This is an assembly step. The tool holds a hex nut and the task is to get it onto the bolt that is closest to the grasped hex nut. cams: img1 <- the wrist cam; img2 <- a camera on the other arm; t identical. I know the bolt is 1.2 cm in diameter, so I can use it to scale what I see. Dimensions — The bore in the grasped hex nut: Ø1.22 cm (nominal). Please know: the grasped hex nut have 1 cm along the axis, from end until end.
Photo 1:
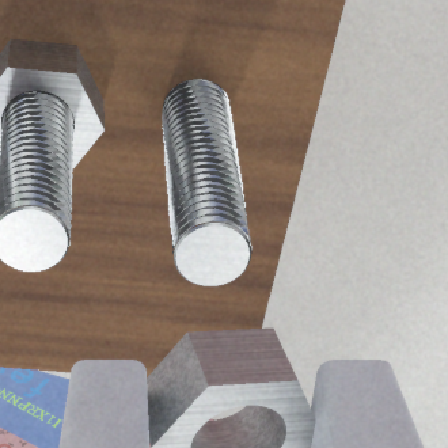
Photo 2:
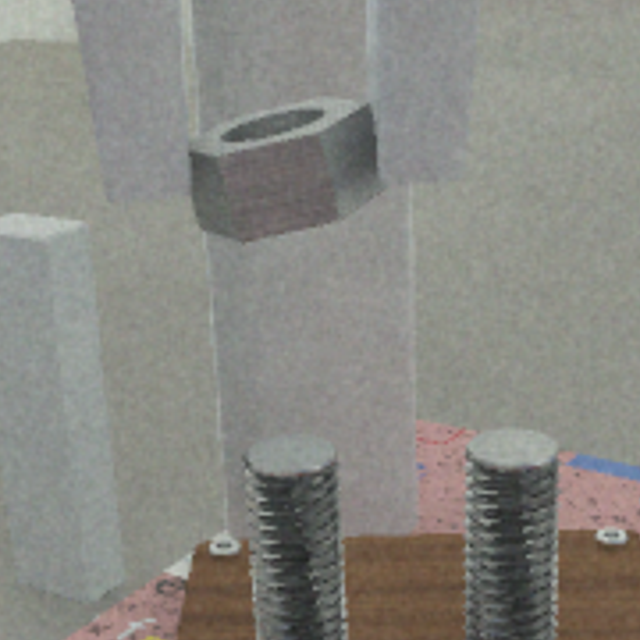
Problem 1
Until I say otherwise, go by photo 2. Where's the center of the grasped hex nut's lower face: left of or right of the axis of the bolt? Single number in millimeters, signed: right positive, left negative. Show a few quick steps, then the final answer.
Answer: Leading end at (294, 209), bolt at (290, 452)
Gap along the axis ≈ 31.0 mm
Pushed straight on, it lands at (306, 457)
Its miss has a component of 15.3 px right
Scale that way ≈ 8.23 px/mm
Offset = 15.3 / 8.23 = 1.9 mm
Answer: 1.9
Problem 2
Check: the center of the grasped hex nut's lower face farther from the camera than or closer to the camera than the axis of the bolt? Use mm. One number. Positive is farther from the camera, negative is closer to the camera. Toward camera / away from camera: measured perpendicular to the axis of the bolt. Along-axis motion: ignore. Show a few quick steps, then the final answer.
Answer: Photo 2: leading end at (294, 209), bolt at (290, 452)
Photo 1: leading end at (216, 386), bolt at (212, 256)
Let g be the gap along the axis, d the offset away from photo 2's camera, and s the offset to the right in photo 2
s ≈ 1.9 mm
In photo 2 it looks 27.6 mm out along the axis: 0.92 g + 0.4 d = 27.6
In photo 1 it looks 16.5 mm out along the axis: 0.59 g + 0.79 d - 0.16 s = 16.5
Solving: g = 30.7 mm, d = -1.7 mm
Answer: -1.7
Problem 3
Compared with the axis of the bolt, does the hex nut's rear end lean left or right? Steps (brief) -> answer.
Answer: Leading end at (294, 209)
10 mm back along its center line: (273, 126)
If it were straight, that would be at (290, 124)
The difference has a component of 17.7 px left
At about 8.98 px/mm, that's 17.7 / 8.98 = 2.0 mm
Its rear end leans asin(2.0 / 10) = 12° that way, so its leading end points right
Answer: Left
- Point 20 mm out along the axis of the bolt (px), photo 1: (222, 343)
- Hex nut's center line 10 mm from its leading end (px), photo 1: (238, 440)
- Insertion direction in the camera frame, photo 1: [0.00, -0.71, 0.71]
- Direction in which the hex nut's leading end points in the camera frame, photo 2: [0.21, 0.85, 0.49]
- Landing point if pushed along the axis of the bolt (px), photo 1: (201, 245)
